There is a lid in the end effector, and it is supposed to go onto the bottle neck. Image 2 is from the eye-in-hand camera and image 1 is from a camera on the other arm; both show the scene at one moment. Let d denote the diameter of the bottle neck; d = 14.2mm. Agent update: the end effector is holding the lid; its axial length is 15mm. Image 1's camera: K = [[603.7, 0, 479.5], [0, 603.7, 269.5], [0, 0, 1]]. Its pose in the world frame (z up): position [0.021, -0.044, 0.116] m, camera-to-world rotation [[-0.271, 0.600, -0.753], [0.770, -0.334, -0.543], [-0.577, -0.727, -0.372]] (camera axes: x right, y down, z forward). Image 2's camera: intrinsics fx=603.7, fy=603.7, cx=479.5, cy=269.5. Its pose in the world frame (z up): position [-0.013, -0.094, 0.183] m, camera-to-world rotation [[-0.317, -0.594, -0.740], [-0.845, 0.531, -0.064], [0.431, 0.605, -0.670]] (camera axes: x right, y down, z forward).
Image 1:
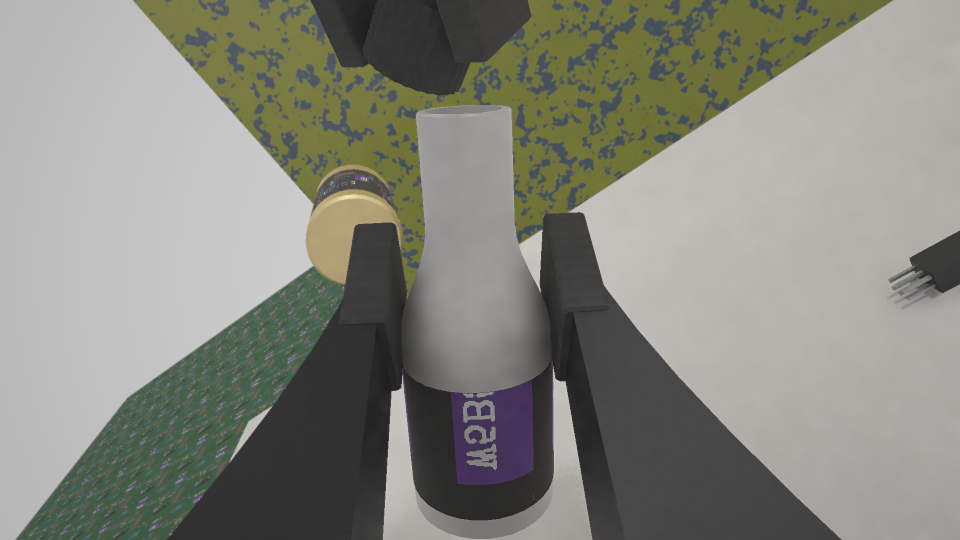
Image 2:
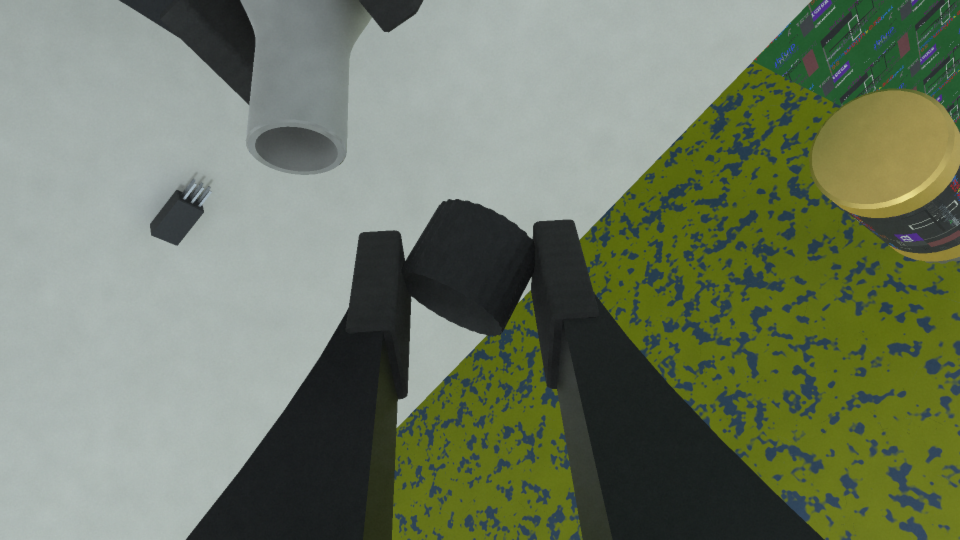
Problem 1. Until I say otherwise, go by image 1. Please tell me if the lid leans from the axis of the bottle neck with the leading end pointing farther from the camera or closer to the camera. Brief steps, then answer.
If it were straight, the lid would be seen about 89° from end-on
It's seen about 69° from end-on
Its tail end leans 89 - 69 = 20° closer to the camera, so its leading end points farther from the camera
Final answer: Farther
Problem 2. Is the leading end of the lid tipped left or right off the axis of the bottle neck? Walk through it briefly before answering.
Leading end at [412, 68]
10 mm back along its center line: [429, 19]
If it were straight, that would be at [408, 13]
The difference has a component of 21.0 px right
At about 5.29 px/mm, that's 21.0 / 5.29 = 4.0 mm
Its tail end leans asin(4.0 / 10) = 24° that way, so its leading end points left
Final answer: Left
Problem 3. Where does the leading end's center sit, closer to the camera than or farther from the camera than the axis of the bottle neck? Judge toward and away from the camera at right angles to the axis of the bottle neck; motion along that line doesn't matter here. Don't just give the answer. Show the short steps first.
Image 1: leading end at [412, 68], bottle neck at [463, 109]
Image 2: leading end at [488, 234], bottle neck at [297, 150]
Let g be the gap along the axis, d the offset away from image 1's camera, and s the offset to the right in image 1
s ≈ -8.1 mm
In image 1 it looks 8.4 mm out along the axis: 1.0 g + 0.09 d = 8.4
In image 2 it looks 33.0 mm across the axis (right is positive): 0.84 d - 0.54 s = 33.0
Solving: g = 5.3 mm, d = 34.1 mm
Final answer: Farther
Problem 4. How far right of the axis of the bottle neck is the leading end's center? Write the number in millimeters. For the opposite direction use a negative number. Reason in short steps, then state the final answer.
Leading end at [412, 68], bottle neck at [463, 109]
Gap along the axis ≈ 5.3 mm
Pushed straight on, it lands at [415, 96]
Its miss has a component of 46.4 px left
Scale that way ≈ 5.76 px/mm
Offset = 46.4 / 5.76 = 8.1 mm
Final answer: -8.1
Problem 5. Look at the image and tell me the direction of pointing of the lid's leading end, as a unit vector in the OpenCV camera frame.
[-0.38, 0.72, 0.58]
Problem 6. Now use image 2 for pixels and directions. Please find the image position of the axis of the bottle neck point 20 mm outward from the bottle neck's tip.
[289, 277]
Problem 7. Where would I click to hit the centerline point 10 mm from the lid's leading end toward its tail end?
[462, 281]
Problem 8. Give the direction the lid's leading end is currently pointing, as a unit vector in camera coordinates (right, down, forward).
[0.46, -0.83, 0.33]
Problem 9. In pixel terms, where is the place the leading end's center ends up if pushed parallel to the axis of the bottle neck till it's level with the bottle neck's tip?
[486, 208]
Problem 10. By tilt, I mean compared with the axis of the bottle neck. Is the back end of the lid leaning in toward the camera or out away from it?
away
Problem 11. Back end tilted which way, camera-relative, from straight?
Away from the camera.
